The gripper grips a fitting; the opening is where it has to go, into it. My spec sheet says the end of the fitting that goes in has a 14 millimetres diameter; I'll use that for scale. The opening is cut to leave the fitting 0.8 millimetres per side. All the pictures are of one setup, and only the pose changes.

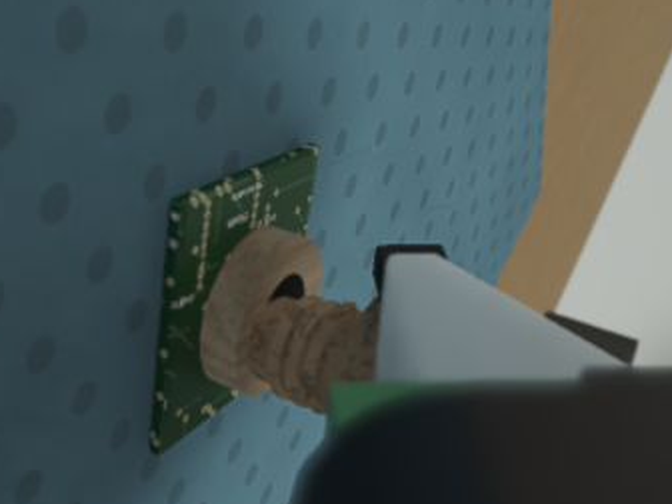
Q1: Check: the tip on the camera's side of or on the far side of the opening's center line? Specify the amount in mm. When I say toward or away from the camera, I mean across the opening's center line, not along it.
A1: camera's side, 3.7 mm
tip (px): [273, 338]
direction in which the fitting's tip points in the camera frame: [-0.73, -0.24, 0.64]

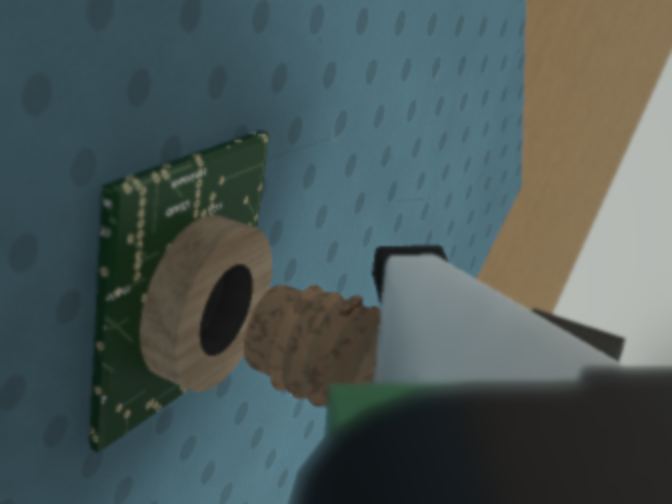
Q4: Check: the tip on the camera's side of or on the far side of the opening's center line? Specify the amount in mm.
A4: 0.0 mm
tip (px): [266, 325]
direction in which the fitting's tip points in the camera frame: [-0.82, -0.32, 0.47]

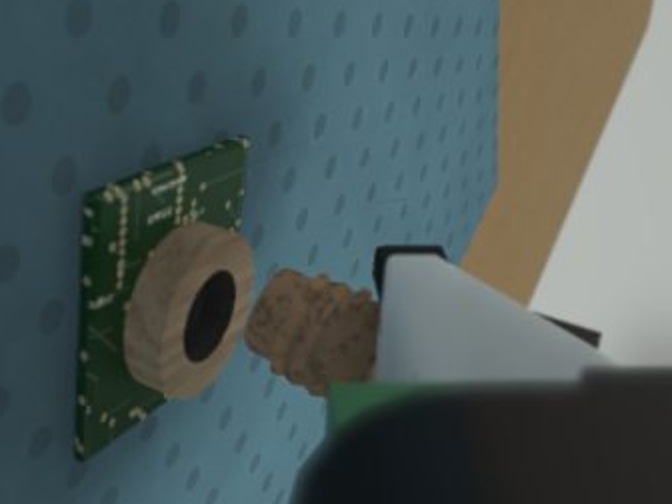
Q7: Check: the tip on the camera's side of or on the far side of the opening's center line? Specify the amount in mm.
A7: camera's side, 1.3 mm
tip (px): [267, 308]
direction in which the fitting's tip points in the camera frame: [-0.83, -0.43, 0.36]
